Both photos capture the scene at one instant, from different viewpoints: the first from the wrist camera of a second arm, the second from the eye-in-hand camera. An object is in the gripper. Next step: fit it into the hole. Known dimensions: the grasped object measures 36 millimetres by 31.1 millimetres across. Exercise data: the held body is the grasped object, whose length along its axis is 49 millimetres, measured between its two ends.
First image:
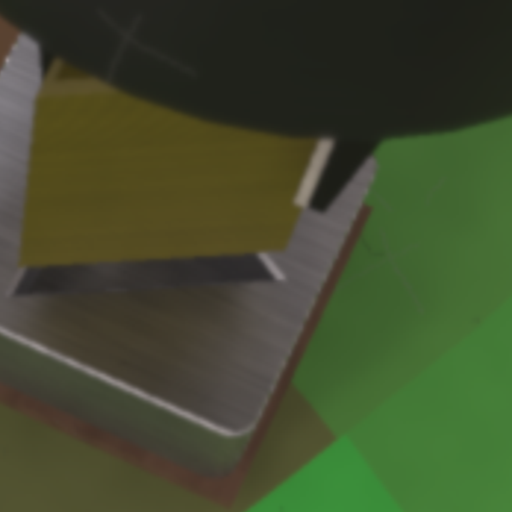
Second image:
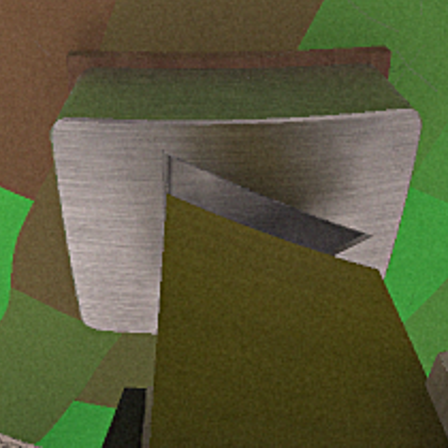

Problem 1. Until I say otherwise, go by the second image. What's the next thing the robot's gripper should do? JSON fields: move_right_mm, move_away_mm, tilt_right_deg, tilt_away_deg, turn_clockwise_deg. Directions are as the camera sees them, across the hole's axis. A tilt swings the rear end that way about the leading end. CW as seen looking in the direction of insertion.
{"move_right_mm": -0.1, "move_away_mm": 0.0, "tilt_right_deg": 0, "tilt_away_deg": 0, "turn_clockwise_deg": 0}
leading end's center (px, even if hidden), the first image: (143, 193)
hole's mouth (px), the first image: (137, 215)
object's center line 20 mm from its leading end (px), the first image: (159, 122)
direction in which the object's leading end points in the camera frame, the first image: [0.03, 0.31, 0.95]
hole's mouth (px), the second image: (237, 248)
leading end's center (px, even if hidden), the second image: (241, 278)
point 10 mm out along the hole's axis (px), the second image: (242, 293)
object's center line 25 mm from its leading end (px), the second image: (258, 421)
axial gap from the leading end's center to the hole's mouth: 7 mm
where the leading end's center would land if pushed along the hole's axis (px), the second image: (237, 248)
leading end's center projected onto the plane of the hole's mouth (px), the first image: (138, 215)
